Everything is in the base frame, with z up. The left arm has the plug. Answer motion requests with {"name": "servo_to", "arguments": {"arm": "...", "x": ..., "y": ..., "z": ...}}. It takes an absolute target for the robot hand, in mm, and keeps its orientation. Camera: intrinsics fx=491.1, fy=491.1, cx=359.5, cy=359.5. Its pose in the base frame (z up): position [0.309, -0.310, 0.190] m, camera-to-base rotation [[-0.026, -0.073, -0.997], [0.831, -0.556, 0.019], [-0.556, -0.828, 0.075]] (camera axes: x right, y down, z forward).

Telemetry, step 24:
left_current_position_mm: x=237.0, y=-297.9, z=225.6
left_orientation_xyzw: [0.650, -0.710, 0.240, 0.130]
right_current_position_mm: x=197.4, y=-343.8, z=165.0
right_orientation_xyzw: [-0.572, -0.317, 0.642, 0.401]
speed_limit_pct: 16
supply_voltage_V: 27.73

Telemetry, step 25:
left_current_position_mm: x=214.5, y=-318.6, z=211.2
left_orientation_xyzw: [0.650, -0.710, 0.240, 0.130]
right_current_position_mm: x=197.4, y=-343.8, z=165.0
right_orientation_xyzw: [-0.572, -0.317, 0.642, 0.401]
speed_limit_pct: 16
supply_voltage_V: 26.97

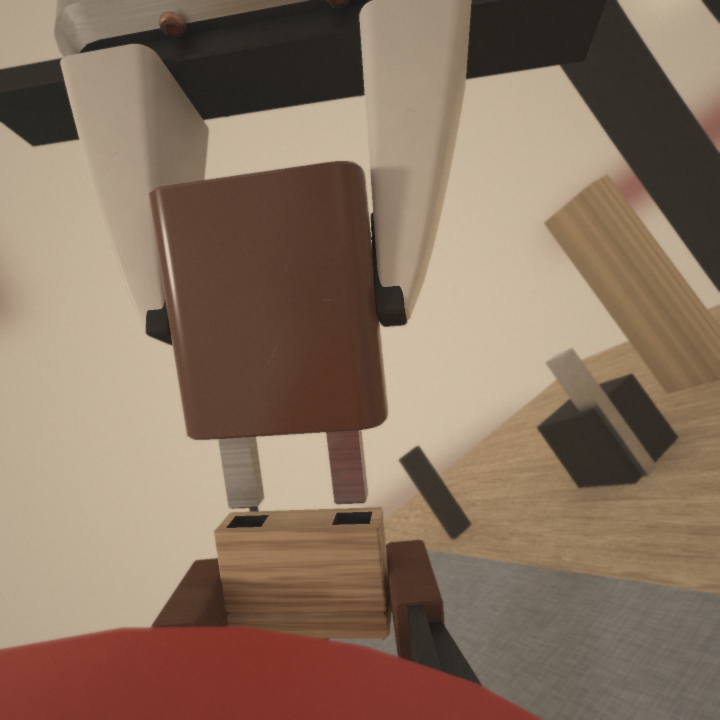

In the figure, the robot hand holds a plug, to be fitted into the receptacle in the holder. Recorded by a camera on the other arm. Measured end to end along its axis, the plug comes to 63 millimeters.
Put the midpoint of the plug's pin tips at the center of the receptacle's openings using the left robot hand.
{"name": "servo_to", "arguments": {"arm": "left", "x": 214.2, "y": -320.4, "z": 208.2}}
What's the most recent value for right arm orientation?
[-0.572, -0.317, 0.642, 0.401]
